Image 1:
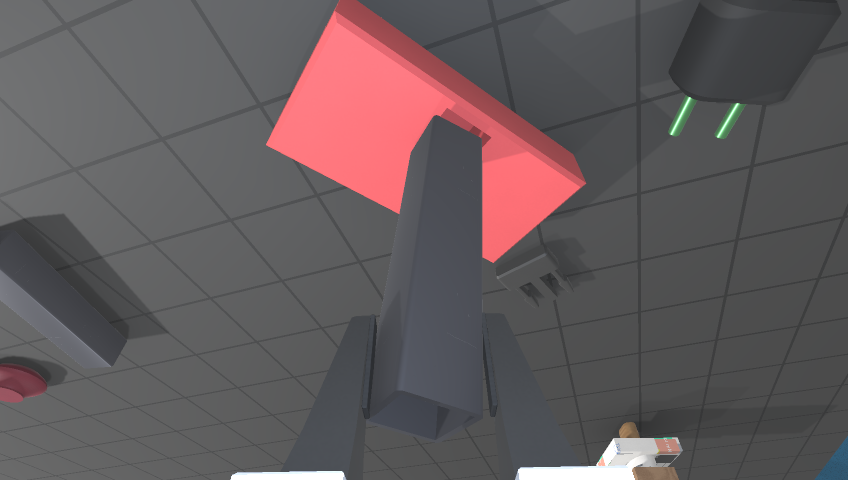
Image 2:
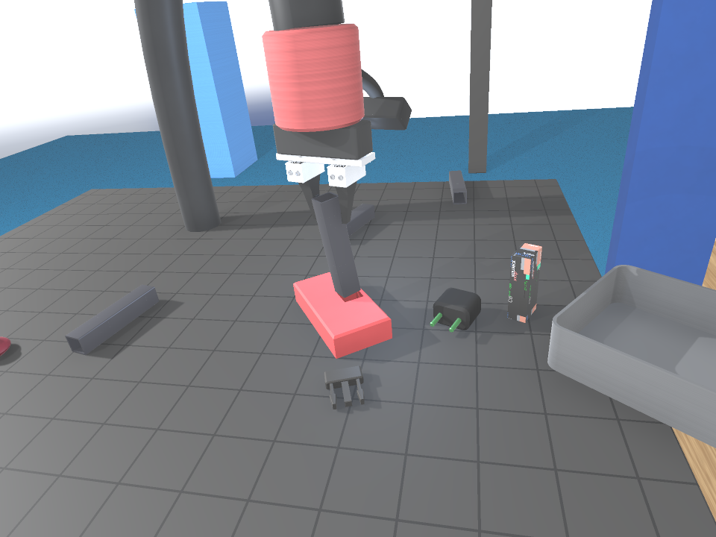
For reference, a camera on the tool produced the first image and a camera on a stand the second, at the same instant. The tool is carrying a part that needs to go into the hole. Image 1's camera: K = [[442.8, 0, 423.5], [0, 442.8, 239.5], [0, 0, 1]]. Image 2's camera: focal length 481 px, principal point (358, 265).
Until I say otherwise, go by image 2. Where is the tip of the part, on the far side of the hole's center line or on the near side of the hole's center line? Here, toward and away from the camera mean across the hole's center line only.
far side
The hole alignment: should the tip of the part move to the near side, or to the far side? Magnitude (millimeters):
near side, 2.2 mm
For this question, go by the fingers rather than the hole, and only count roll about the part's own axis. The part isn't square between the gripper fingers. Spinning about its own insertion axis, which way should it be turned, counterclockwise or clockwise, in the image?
counterclockwise
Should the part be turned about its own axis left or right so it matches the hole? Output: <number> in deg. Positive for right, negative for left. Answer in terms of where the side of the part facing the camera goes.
-7
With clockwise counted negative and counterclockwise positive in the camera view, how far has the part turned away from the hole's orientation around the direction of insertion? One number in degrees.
+7°
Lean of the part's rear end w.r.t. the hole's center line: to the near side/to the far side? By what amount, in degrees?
far side, 1 degree
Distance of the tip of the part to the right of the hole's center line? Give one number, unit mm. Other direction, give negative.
-1.8
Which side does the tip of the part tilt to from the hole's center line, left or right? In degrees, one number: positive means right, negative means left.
6
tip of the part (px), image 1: (445, 147)
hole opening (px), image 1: (452, 143)
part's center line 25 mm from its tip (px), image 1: (441, 191)
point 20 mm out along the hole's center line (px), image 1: (455, 174)
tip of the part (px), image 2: (347, 290)
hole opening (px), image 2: (350, 294)
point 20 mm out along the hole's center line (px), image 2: (348, 277)
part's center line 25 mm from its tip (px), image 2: (342, 268)
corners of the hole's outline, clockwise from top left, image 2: (336, 293), (355, 287), (363, 296), (344, 302)
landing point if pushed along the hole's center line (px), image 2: (348, 293)
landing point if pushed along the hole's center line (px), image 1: (445, 141)
